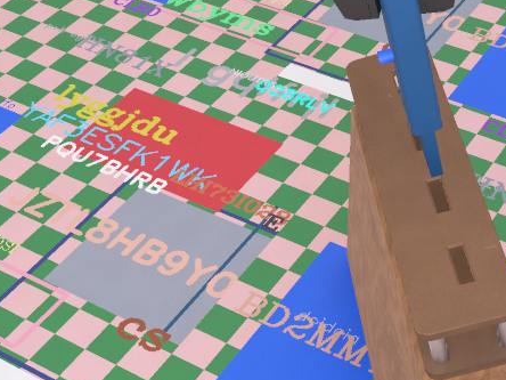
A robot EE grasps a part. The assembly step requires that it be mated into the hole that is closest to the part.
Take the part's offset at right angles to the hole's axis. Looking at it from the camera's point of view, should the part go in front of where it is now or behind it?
front
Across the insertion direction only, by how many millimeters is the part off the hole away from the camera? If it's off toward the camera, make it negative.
+3 mm
